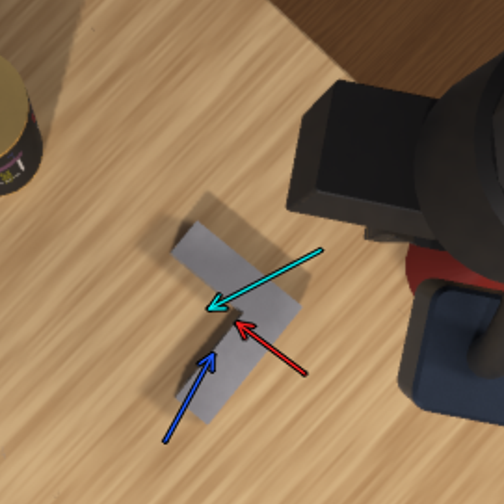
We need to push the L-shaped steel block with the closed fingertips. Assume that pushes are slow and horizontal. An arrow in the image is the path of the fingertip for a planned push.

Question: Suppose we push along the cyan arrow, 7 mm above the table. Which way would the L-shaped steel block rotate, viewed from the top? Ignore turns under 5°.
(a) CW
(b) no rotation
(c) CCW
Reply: c

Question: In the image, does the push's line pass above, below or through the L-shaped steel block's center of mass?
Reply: Above it

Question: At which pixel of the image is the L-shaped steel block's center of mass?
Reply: [230, 319]

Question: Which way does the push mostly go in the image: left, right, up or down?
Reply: left

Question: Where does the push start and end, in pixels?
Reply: From [320, 250] to [209, 308]
